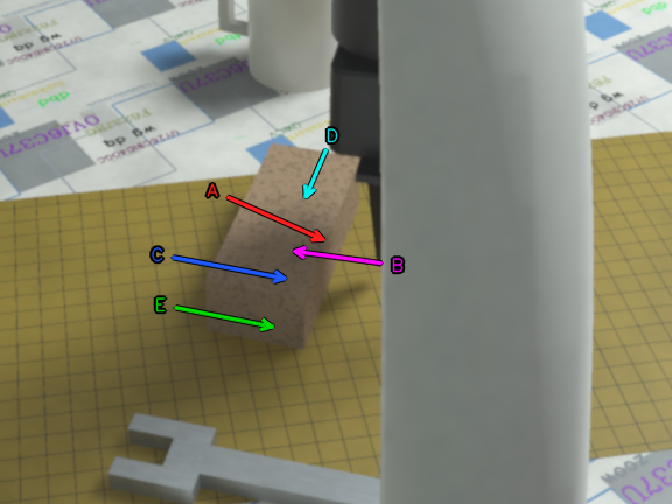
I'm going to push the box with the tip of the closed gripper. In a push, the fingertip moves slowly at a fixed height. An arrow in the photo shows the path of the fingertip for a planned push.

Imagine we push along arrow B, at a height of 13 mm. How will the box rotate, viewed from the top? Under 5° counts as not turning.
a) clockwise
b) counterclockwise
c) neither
c
